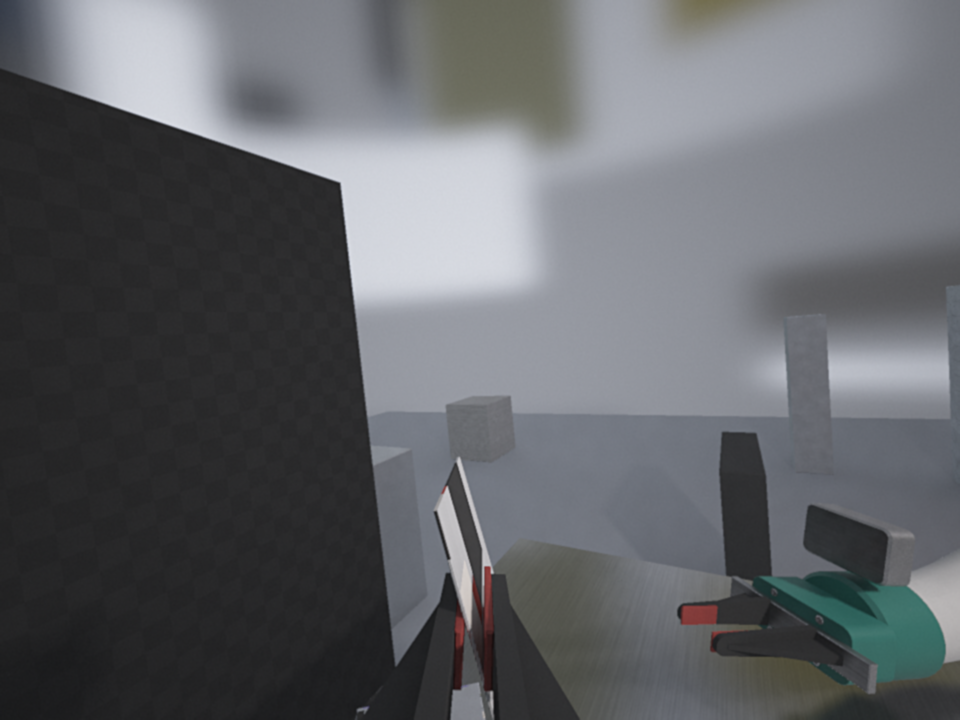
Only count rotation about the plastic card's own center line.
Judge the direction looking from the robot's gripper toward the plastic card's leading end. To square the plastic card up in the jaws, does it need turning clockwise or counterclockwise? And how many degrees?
clockwise, 18 degrees
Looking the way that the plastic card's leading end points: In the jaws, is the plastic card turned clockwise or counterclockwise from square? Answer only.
counterclockwise
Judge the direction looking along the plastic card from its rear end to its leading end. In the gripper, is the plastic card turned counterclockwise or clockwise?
counterclockwise
